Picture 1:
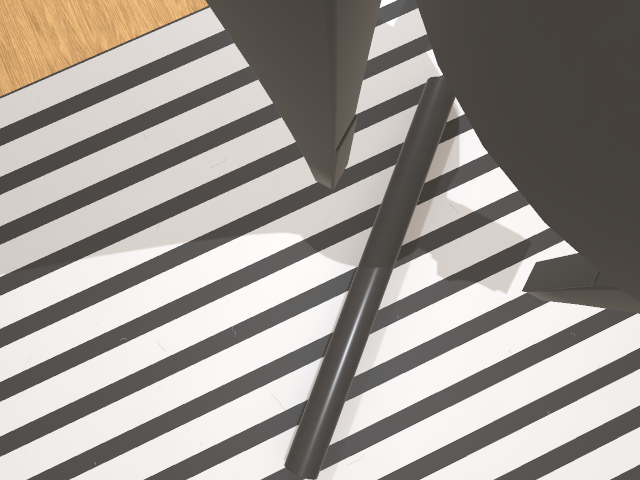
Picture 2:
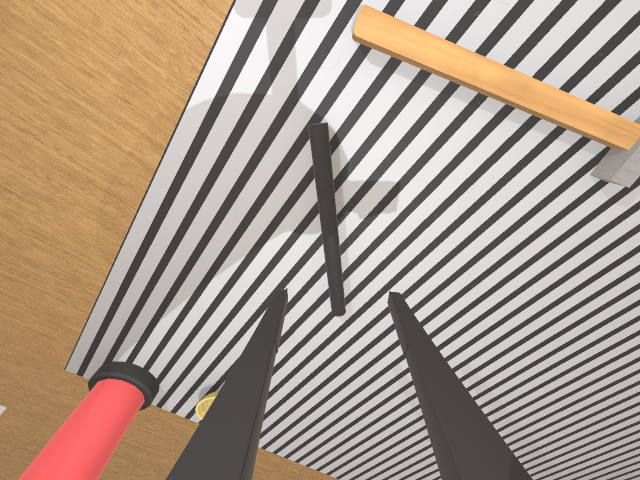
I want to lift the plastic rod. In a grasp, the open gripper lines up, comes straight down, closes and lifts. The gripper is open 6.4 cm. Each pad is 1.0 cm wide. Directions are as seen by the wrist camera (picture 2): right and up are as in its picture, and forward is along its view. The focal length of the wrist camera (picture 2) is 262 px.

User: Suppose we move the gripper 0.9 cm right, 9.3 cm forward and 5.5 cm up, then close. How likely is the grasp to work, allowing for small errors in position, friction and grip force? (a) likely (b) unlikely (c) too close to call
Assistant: a

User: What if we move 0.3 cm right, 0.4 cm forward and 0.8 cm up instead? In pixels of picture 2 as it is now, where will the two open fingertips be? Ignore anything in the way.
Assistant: [293, 280] and [391, 283]

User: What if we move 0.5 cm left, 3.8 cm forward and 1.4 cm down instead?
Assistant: [287, 301] and [369, 303]

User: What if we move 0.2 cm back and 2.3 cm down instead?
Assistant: [287, 331] and [389, 333]

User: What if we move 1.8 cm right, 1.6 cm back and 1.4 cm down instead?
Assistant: [316, 324] and [427, 327]

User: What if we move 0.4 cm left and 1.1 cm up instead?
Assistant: [281, 277] and [382, 280]

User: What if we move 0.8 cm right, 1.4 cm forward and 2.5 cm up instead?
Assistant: [301, 253] and [394, 255]

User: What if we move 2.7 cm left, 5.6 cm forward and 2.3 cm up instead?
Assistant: [263, 254] and [338, 255]

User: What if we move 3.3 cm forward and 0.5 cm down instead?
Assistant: [293, 292] and [377, 294]
